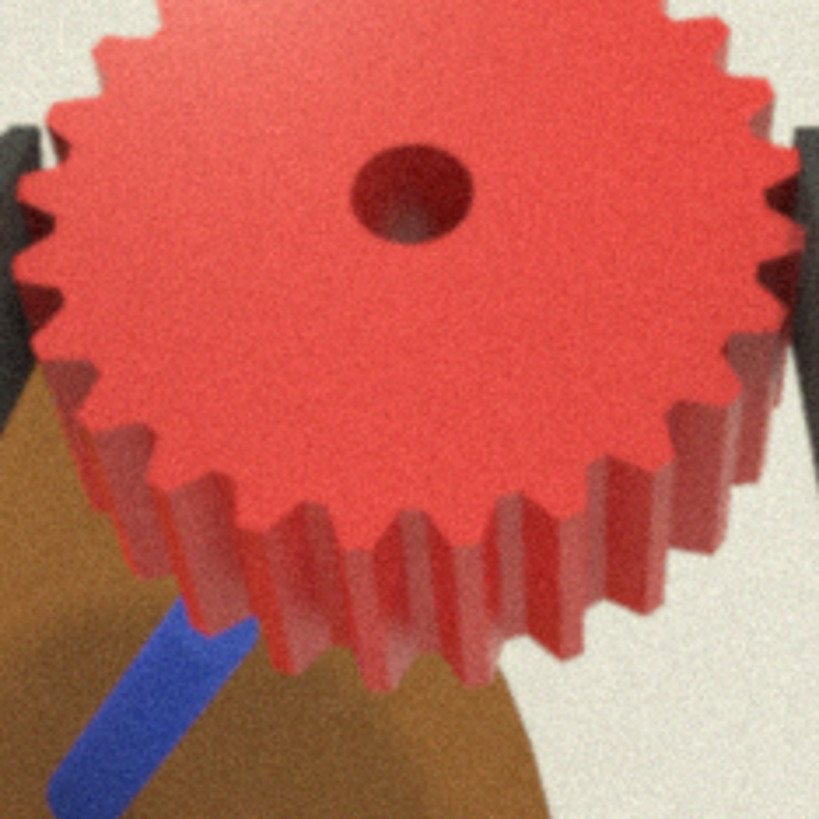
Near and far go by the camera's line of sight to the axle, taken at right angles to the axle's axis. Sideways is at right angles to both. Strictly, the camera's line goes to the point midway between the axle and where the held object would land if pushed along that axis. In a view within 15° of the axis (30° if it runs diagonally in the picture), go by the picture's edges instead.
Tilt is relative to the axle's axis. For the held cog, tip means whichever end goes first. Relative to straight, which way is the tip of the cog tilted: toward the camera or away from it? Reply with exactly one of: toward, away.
away
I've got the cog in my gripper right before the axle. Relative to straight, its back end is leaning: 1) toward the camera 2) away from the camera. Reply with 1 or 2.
1
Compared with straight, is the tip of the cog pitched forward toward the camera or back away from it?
The tip is pitched back away from the camera.
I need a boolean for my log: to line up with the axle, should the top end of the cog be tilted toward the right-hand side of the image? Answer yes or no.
yes
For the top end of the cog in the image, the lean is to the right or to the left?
left
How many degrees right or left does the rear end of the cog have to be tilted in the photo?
21° right.
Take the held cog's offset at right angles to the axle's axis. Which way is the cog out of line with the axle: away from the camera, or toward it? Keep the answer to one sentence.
It is out of line toward the camera.
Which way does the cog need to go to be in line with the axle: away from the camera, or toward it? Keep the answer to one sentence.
It needs to go away from the camera.
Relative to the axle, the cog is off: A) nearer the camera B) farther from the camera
A
